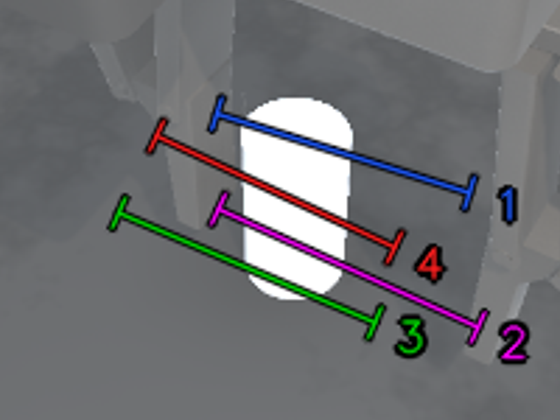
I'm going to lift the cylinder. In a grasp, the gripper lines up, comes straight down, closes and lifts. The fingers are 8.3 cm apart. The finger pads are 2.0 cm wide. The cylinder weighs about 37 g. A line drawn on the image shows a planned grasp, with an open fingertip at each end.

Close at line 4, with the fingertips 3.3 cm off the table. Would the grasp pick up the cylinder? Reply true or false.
true
